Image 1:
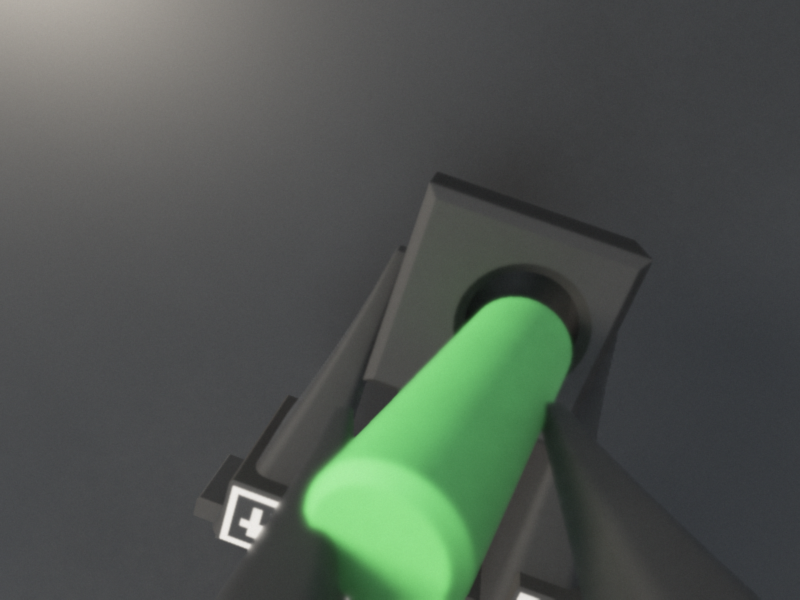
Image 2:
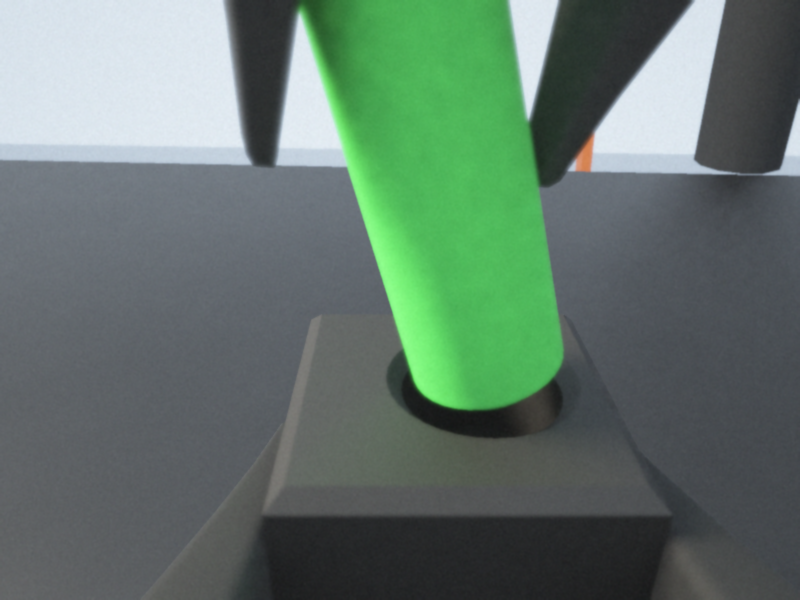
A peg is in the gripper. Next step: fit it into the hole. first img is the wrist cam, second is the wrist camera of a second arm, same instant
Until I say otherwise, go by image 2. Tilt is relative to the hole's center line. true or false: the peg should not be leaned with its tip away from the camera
true
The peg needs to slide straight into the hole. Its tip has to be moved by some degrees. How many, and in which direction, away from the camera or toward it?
6 degrees, toward the camera.
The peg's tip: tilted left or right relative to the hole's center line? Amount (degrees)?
14° right
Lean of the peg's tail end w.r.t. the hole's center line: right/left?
Left
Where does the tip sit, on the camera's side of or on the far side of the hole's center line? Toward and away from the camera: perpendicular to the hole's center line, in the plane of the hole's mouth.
Camera's side
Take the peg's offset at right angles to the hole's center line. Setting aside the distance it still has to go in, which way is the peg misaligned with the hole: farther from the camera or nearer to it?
Nearer
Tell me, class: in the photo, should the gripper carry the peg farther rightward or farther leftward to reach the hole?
It should carry it farther leftward.
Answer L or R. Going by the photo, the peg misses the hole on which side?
R
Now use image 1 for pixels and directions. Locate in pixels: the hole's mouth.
[521, 329]
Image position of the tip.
[520, 344]
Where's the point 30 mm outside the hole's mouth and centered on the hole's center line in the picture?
[528, 405]
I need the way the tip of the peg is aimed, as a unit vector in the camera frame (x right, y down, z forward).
[0.41, -0.29, 0.87]
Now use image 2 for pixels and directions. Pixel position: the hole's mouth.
[482, 377]
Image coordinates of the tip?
[488, 368]
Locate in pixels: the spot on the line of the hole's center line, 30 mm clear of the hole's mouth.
[498, 150]
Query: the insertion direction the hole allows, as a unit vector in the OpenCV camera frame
[0.00, 0.89, 0.46]
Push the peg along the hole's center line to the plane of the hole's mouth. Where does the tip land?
[487, 385]
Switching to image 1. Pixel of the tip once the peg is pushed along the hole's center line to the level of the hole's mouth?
[520, 338]
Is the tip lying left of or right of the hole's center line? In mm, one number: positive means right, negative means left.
-0.4
